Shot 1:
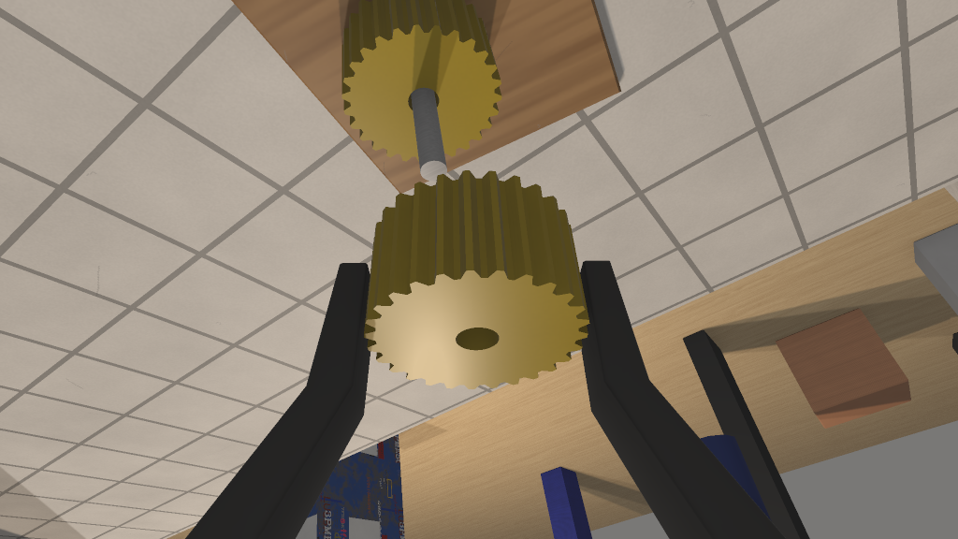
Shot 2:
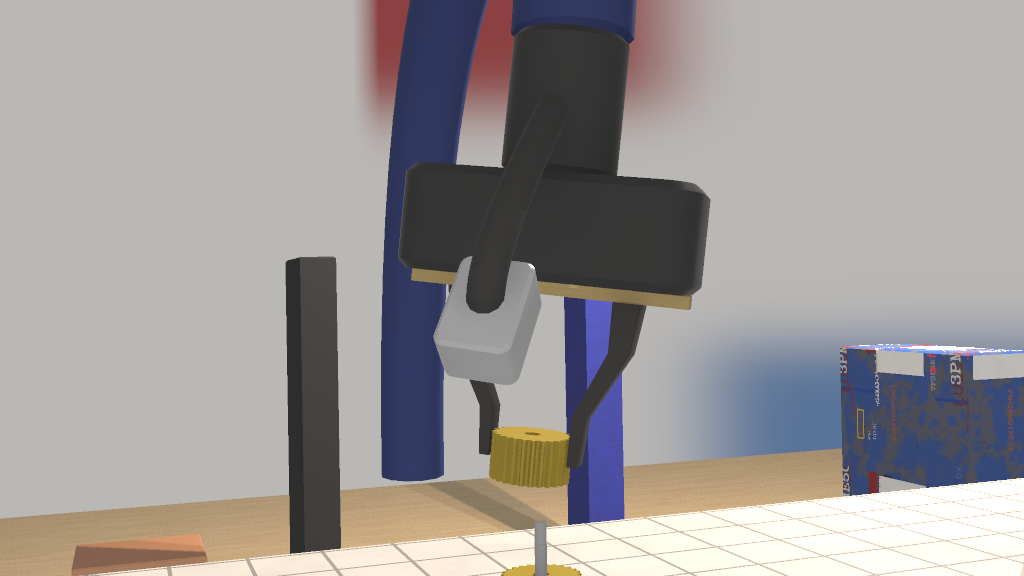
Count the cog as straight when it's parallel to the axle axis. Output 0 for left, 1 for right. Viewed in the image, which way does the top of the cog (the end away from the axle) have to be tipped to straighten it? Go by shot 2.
0
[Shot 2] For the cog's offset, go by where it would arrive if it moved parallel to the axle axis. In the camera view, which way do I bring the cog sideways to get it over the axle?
To the right
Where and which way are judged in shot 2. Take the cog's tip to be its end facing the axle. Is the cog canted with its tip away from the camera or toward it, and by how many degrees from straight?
Tip away from the camera, 2°
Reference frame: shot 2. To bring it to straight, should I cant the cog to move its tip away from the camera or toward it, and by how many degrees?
Tip toward the camera, 2°
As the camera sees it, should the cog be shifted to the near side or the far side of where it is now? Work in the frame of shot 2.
the near side
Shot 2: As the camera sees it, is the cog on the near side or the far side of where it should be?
the far side
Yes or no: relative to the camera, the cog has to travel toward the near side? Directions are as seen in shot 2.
Yes
